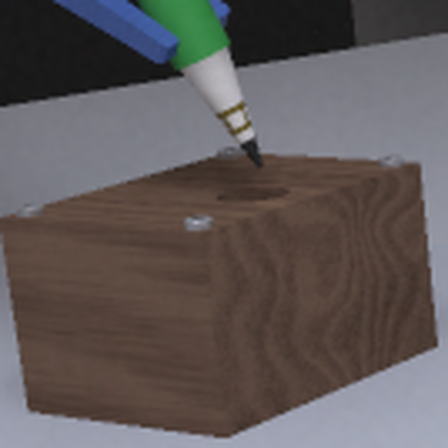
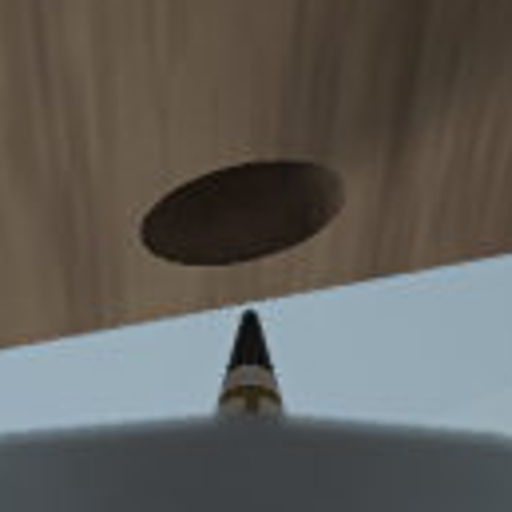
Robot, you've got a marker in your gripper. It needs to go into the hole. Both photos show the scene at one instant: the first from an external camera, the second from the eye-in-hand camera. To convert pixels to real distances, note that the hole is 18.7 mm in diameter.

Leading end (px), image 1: (260, 167)
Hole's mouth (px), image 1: (253, 194)
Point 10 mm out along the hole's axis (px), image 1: (248, 155)
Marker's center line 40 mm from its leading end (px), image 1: (184, 22)
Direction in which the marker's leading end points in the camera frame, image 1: [0.42, 0.86, 0.30]
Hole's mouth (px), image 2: (243, 215)
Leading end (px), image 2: (250, 316)
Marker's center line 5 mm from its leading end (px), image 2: (250, 359)
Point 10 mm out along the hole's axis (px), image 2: (268, 316)
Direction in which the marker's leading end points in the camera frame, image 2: [0.00, -0.62, 0.78]
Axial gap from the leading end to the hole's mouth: 7.5 mm
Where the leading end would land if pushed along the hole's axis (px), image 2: (232, 240)
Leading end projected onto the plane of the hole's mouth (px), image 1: (264, 196)
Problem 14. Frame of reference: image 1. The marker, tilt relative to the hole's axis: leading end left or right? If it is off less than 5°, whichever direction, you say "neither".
Right
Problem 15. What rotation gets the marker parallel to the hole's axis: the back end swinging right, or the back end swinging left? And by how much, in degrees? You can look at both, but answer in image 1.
Right, 20.9°
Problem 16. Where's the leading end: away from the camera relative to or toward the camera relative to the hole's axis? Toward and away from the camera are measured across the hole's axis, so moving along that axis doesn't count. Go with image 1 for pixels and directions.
Toward
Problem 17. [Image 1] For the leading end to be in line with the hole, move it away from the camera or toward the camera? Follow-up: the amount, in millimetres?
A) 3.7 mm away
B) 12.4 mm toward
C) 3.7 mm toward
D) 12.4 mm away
A
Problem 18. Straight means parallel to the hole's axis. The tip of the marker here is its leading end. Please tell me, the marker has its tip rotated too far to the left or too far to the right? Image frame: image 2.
Too far to the right.
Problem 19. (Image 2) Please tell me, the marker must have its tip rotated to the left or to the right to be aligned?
To the left.
